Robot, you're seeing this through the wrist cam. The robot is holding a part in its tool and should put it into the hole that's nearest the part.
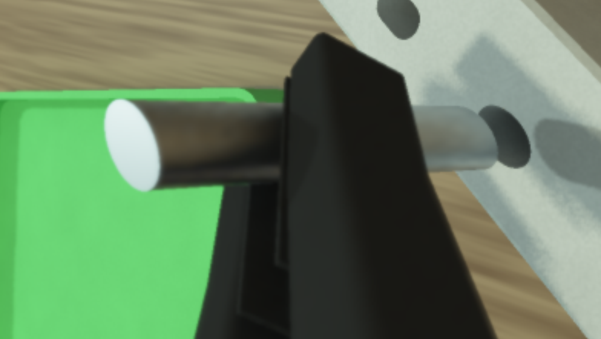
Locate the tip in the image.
(471, 137)
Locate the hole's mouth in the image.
(503, 136)
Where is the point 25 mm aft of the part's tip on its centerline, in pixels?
(378, 139)
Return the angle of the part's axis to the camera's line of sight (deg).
34°
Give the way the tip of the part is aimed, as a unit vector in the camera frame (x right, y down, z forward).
[0.68, 0.07, 0.73]
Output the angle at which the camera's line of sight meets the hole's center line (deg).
32°
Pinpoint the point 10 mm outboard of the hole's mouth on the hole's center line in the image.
(471, 137)
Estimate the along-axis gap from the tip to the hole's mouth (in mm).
10.2 mm
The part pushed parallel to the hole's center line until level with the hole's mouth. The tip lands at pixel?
(503, 136)
